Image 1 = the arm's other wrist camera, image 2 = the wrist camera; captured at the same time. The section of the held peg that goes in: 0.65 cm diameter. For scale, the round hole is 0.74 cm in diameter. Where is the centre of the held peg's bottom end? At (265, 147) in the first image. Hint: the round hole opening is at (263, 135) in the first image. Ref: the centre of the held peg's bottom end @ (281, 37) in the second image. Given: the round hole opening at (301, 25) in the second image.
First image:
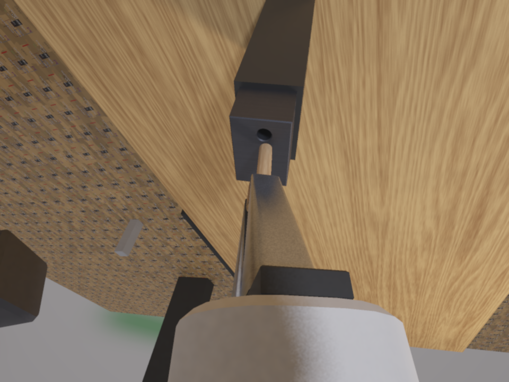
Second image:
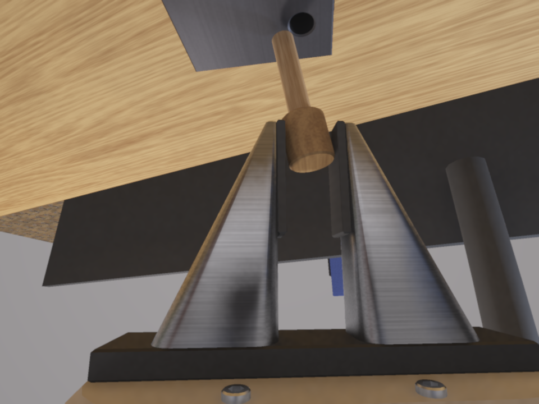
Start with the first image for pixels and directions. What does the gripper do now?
Swing the held peg's tail end 5° left and 10° farther from the camera, pivoting on its tip. Shift the held peg 2.3 mm left and 5.9 mm closer to the camera. Then push it straight in.
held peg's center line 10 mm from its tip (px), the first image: (264, 159)
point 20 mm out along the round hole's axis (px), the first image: (256, 164)
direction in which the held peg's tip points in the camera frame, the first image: [0.07, -0.67, 0.74]
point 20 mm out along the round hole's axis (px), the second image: (305, 77)
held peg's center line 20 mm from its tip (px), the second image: (295, 92)
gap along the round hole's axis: 2.4 mm
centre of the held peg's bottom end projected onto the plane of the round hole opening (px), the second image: (281, 31)
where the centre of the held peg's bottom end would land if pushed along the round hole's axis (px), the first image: (266, 144)

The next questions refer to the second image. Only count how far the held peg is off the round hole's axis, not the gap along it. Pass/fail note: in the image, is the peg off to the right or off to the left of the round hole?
Off to the left

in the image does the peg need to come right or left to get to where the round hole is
right

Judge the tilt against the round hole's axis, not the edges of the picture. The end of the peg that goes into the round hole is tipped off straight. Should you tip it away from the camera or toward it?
away

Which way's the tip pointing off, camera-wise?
Toward the camera.

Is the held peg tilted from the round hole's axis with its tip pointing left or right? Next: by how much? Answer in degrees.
9° left

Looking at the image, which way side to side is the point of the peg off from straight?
Left
